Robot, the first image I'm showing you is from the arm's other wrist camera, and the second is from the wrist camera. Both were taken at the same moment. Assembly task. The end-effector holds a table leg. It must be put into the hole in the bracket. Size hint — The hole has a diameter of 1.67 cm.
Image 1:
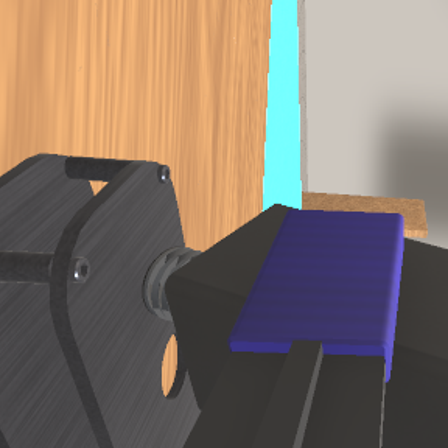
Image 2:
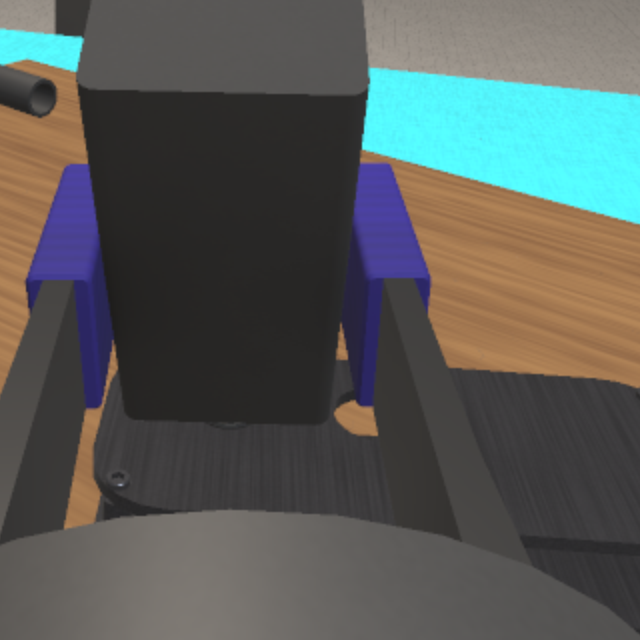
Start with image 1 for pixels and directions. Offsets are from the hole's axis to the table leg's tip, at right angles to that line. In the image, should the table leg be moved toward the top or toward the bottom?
Bottom
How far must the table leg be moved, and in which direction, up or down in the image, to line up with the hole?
18.9 mm down
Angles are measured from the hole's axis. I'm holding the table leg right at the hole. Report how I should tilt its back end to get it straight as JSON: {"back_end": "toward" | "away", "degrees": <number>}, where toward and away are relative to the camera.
{"back_end": "away", "degrees": 21}
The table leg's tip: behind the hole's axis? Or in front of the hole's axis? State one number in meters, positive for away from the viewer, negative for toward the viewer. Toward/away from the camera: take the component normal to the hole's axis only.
-0.0206
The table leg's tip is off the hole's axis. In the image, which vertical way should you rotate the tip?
Down
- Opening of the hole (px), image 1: (175,365)
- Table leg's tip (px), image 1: (170,281)
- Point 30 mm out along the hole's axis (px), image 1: (301,368)
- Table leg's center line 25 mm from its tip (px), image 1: (270,312)
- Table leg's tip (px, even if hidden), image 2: (230,392)
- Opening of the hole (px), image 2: (378,414)
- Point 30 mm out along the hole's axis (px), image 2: (400,271)
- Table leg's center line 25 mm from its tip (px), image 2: (229,312)
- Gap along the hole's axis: 0.0045 m
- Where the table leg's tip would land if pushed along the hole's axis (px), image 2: (228,413)
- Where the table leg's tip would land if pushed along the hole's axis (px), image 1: (148,280)
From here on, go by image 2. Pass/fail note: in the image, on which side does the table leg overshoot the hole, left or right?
Left
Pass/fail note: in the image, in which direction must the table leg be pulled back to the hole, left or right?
Right
